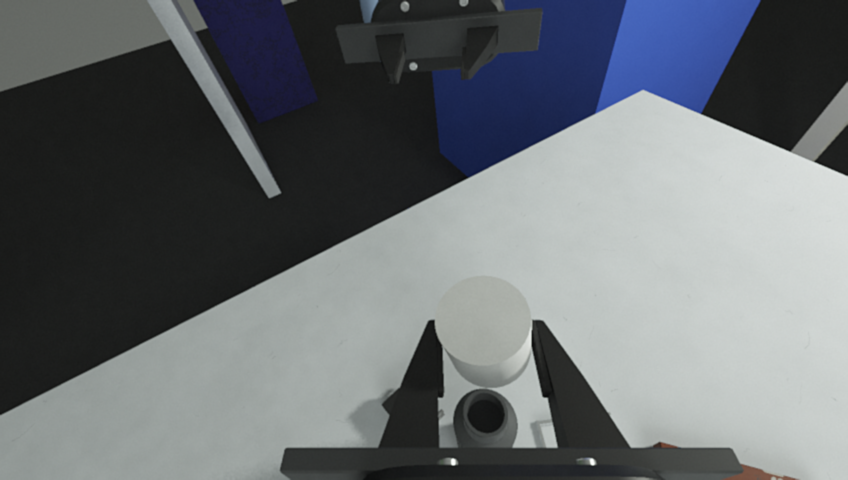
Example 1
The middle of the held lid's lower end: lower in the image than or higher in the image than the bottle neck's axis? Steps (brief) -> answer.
Lower end at (489, 346), bottle neck at (485, 412)
Gap along the axis ≈ 84.1 mm
Pushed straight on, it lands at (485, 406)
Its miss has a component of 5.9 px toward the top of the picture
Scale that way ≈ 1.91 px/mm
Offset = 5.9 / 1.91 = 3.1 mm
Answer: higher
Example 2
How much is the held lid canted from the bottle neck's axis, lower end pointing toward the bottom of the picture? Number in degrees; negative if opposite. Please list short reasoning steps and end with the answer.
Lower end at (489, 346)
20 mm back along its center line: (483, 326)
If it were straight, that would be at (490, 322)
The difference has a component of 3.0 px toward the bottom of the picture
At about 2.68 px/mm, that's 3.0 / 2.68 = 1.1 mm
Its top leans asin(1.1 / 20) = 3° that way, so its lower end points toward the top of the picture
Answer: -3
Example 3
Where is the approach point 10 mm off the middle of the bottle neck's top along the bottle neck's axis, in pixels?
(485, 407)
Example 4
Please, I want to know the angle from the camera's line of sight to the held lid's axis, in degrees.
20 degrees
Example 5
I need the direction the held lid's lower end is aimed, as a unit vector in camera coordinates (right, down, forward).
[0.23, 0.58, 0.78]
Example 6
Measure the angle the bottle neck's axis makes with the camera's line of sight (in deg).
14 degrees
